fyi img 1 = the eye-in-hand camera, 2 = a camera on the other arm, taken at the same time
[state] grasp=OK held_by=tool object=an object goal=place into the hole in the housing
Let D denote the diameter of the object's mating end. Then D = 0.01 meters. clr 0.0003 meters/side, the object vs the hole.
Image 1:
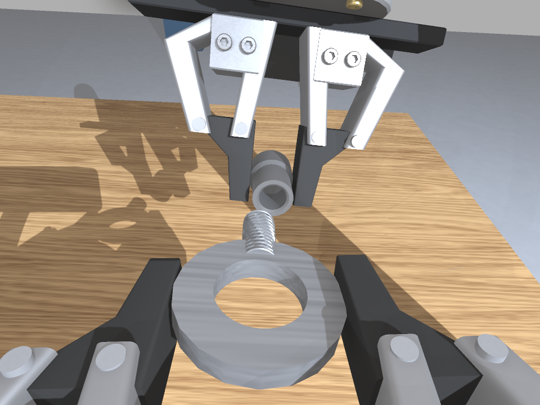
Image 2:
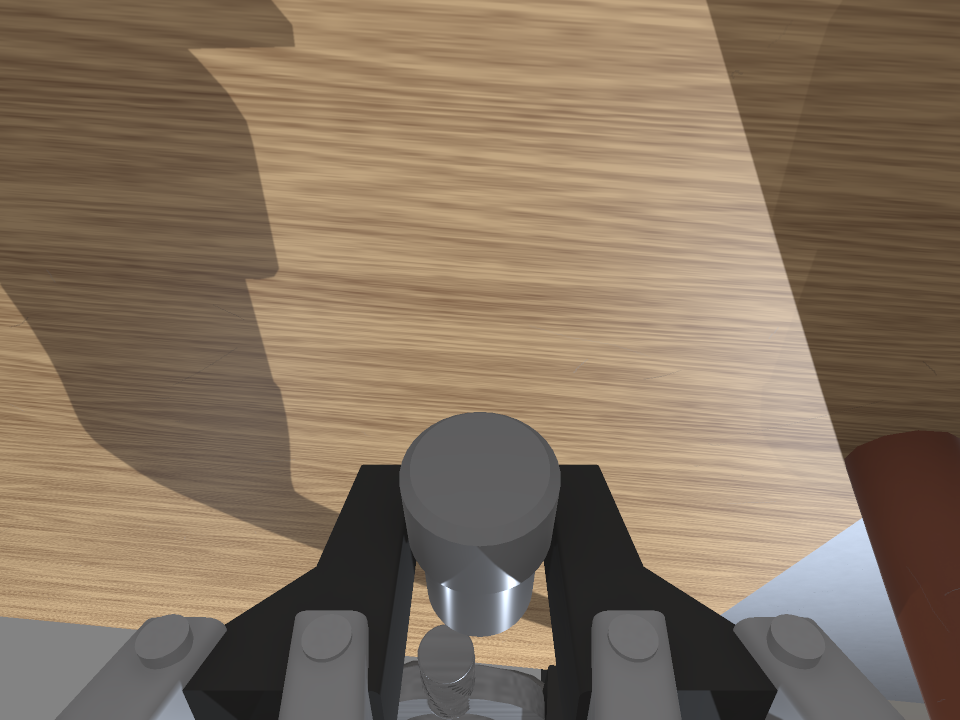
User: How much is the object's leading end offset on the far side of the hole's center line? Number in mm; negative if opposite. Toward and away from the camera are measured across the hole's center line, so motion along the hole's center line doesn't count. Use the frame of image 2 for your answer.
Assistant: -2
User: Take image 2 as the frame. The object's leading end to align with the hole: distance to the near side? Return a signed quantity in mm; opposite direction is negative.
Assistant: -2
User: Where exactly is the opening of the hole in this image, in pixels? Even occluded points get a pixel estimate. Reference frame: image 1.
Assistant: [272, 198]
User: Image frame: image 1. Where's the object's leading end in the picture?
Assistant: [258, 222]
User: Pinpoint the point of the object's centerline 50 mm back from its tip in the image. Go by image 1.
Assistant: [260, 370]
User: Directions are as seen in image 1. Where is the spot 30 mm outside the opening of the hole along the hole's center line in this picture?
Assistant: [277, 246]
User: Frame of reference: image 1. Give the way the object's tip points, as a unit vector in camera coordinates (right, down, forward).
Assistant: [-0.04, -0.49, 0.87]
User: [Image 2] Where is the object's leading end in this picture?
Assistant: [445, 652]
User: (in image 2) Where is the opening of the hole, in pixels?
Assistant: [479, 582]
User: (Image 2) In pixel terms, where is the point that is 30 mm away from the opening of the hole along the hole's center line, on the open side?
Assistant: [479, 658]
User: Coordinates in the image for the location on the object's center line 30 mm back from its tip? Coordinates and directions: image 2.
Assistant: [451, 708]
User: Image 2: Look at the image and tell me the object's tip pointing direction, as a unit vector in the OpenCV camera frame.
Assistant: [0.00, -0.73, -0.69]
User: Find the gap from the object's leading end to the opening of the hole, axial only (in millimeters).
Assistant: 21 mm
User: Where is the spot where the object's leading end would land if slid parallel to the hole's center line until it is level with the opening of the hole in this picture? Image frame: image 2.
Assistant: [440, 597]
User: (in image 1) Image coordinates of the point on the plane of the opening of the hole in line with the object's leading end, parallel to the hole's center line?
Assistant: [258, 192]
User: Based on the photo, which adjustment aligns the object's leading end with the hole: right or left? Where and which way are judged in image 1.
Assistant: right
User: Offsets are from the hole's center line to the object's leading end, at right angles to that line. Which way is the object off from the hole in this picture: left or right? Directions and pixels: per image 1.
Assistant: left
